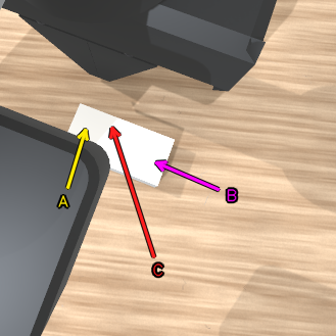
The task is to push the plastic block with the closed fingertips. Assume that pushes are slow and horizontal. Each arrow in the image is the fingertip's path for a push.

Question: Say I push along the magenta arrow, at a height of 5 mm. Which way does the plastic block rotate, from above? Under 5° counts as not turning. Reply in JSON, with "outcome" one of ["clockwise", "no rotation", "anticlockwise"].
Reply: {"outcome": "no rotation"}
